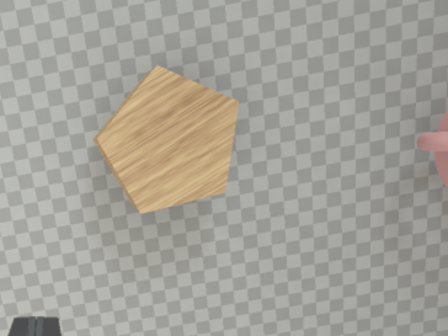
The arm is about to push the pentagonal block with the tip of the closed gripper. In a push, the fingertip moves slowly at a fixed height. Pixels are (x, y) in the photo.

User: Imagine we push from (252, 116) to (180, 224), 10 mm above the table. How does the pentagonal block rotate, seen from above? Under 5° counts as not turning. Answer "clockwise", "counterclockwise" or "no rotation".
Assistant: clockwise

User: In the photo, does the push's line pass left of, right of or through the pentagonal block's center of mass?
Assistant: Right of it

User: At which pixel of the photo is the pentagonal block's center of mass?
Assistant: (164, 143)
